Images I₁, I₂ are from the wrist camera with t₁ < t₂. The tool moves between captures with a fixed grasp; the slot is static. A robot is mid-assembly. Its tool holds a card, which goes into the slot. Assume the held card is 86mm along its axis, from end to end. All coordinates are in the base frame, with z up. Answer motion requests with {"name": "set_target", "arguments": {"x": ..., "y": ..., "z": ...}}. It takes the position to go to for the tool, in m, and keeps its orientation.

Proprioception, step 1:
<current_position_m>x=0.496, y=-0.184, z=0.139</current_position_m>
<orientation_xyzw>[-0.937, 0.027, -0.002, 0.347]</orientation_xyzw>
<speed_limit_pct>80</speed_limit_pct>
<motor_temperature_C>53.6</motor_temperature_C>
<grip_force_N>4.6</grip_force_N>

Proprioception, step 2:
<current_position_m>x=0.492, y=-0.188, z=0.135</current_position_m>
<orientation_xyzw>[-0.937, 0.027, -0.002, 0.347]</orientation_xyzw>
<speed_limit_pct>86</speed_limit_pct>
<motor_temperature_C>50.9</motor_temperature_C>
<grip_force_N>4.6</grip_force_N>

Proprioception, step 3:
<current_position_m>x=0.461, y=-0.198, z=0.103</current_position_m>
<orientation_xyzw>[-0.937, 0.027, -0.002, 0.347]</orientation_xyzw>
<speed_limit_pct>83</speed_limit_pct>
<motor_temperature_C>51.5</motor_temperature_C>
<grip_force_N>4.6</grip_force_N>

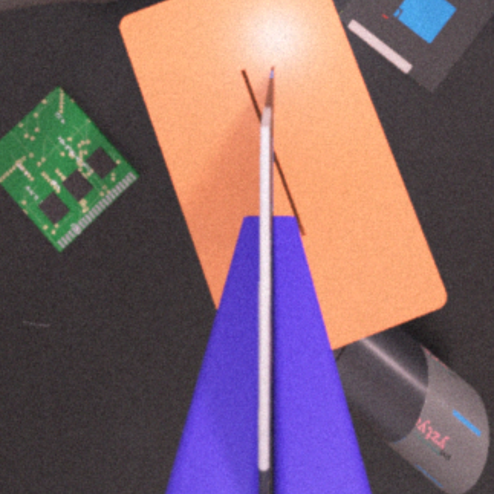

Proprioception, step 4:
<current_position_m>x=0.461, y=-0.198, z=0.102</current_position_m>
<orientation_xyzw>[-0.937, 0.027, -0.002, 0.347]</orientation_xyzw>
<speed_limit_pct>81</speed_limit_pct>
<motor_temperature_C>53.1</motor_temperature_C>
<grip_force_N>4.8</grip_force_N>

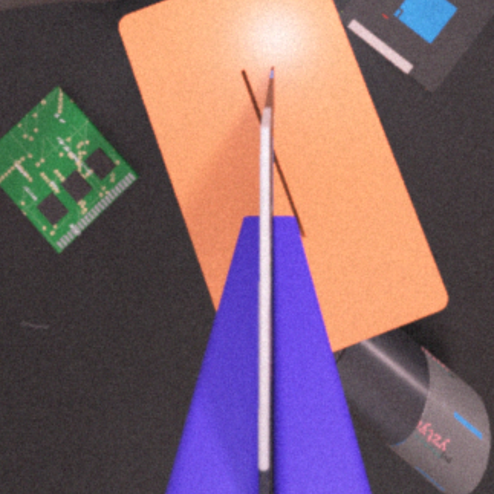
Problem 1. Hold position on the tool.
{"name": "set_target", "arguments": {"x": 0.461, "y": -0.198, "z": 0.102}}
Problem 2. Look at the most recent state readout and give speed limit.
81%
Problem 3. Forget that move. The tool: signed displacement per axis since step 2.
x=-0.031, y=-0.010, z=-0.033
